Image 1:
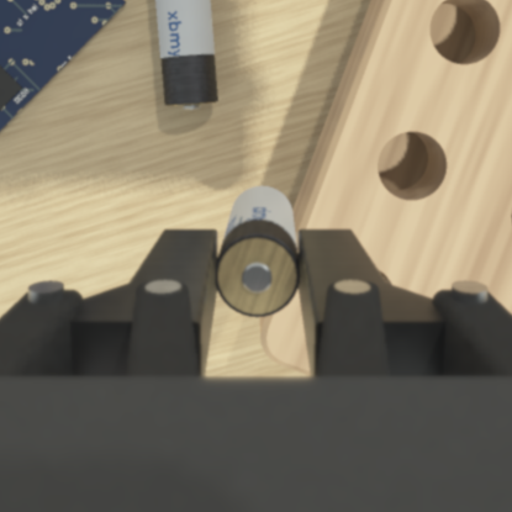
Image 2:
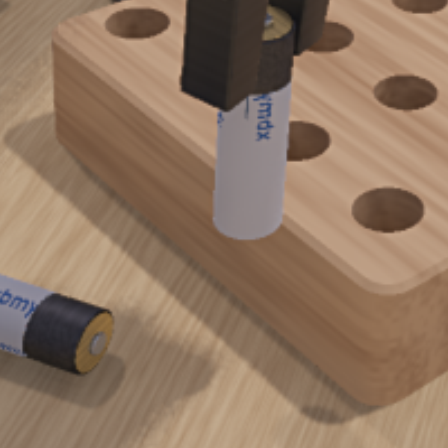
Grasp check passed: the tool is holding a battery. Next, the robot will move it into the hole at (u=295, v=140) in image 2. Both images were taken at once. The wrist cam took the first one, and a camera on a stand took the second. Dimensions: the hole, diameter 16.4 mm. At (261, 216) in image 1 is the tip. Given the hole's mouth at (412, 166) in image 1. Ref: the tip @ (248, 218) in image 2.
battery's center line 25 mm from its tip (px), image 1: (259, 241)
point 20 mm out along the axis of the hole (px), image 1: (431, 174)
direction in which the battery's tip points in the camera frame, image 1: [0.02, -0.13, 0.99]
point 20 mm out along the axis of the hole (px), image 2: (298, 69)
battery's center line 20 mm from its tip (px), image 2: (252, 143)
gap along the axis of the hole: 5.3 mm
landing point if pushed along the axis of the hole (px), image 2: (247, 238)
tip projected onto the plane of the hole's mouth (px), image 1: (261, 212)
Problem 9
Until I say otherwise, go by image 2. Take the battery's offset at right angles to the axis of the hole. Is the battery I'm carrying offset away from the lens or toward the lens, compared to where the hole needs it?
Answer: It's offset toward the lens.
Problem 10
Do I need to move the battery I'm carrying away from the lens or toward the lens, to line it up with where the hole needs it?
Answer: I need to move it away from the lens.
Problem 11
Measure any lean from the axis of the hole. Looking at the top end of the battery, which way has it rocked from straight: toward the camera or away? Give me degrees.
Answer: Toward the camera, 2.4°
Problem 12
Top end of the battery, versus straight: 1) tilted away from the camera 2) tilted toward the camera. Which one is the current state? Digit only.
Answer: 2
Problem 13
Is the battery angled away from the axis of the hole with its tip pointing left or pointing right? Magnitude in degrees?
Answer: 1.5° left
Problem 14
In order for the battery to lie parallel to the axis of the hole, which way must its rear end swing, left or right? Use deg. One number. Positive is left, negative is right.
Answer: 1.5
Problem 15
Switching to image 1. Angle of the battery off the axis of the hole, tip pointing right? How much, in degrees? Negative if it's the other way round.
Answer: 1.2
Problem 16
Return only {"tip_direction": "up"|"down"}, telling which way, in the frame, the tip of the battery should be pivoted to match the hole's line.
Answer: {"tip_direction": "down"}
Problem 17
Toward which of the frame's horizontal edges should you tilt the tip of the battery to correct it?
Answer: Toward the bottom edge
